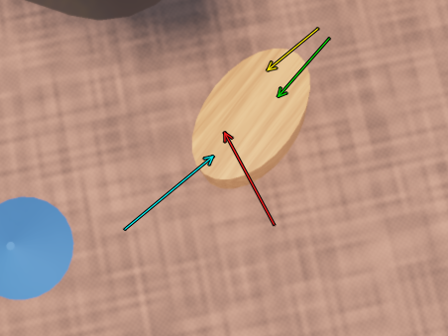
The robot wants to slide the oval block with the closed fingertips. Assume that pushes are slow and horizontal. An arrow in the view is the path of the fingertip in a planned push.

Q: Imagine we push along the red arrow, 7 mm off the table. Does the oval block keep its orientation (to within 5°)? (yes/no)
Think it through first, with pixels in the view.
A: The push goes from (274, 224) to (224, 132).
In the view, it goes mostly up.
The center of mass is at (252, 120). Projected to the push's height, it's at (253, 125).
The push's line passes left of the center of mass.
Pushing up, left of the center of mass, turns it clockwise.
Answer: no
